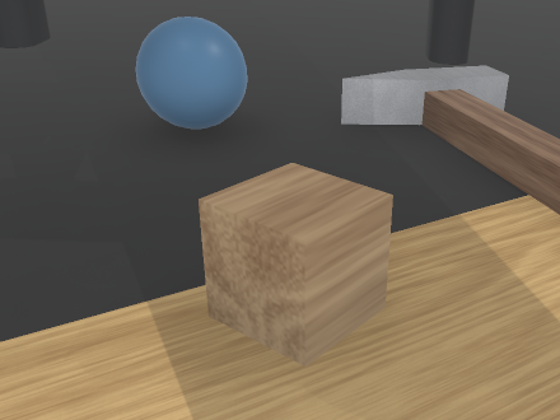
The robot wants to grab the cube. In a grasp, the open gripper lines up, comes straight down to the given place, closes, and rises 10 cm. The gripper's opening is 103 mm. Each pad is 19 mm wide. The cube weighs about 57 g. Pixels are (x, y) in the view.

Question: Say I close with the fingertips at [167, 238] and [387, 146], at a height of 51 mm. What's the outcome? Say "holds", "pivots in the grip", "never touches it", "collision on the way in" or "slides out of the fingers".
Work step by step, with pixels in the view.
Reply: Way in: clear.
Between the pads: nothing. They close 6 mm short of it.
Answer: never touches it
